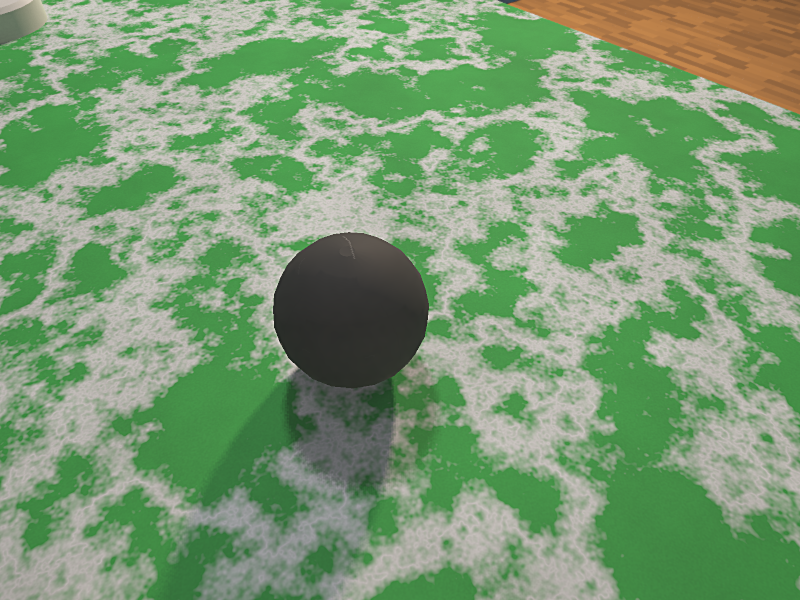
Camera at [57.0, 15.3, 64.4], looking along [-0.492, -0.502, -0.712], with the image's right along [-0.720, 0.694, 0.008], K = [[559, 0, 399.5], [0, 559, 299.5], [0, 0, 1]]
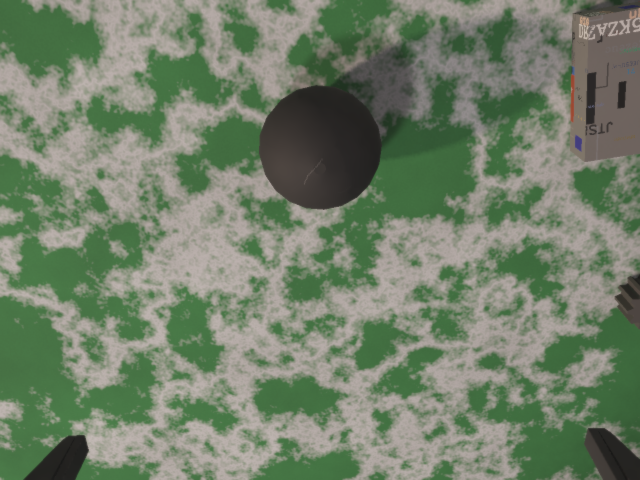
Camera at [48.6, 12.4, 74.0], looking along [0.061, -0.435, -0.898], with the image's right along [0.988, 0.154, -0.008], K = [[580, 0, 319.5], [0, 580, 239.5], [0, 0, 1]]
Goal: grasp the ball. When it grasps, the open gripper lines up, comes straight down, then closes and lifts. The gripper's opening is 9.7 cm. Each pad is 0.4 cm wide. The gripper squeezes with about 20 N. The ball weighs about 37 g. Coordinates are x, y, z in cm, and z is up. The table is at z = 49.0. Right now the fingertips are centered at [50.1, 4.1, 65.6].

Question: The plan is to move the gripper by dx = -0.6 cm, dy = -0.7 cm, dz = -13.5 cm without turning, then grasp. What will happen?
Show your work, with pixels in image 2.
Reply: Open fingertips: [195, 205] and [432, 200]
Their height above the table: 3.0 cm
Way in: clear.
The fingers overlap it by 0.9 cm from their tips.
They meet a corner or a slope.
That's too steep for friction to hold.
Answer: It slips out as the fingers close.

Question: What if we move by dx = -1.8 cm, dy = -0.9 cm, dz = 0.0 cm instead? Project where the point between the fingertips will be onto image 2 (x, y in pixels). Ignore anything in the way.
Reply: [238, 462]

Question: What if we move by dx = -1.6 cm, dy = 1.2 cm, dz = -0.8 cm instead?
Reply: [263, 350]
